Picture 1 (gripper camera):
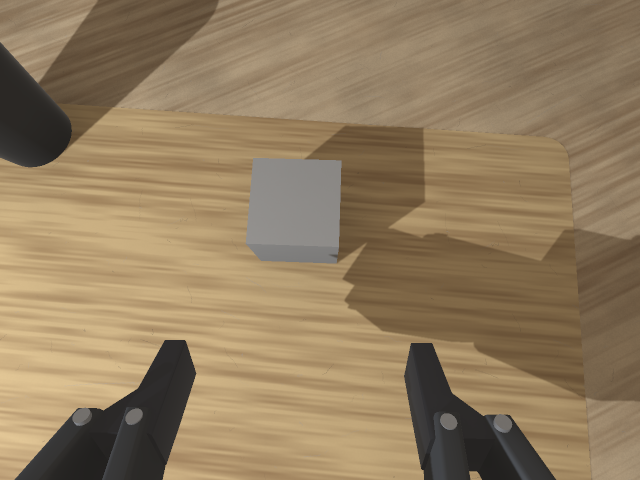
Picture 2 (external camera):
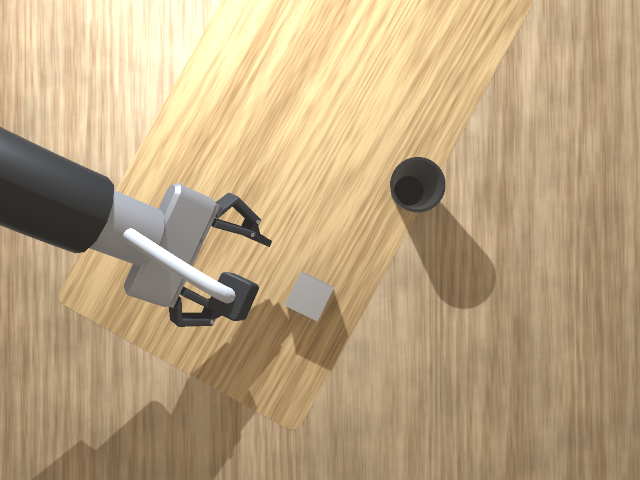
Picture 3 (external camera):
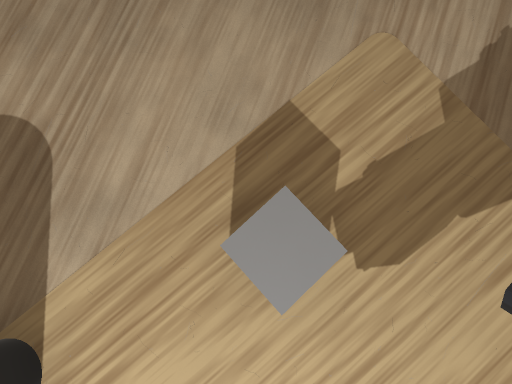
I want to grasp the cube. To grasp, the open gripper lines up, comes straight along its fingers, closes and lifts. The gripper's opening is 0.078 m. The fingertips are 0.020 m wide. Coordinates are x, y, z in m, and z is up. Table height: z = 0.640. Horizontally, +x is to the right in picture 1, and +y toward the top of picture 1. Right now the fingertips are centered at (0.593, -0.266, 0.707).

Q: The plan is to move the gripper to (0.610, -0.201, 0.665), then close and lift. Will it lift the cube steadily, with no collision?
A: No.
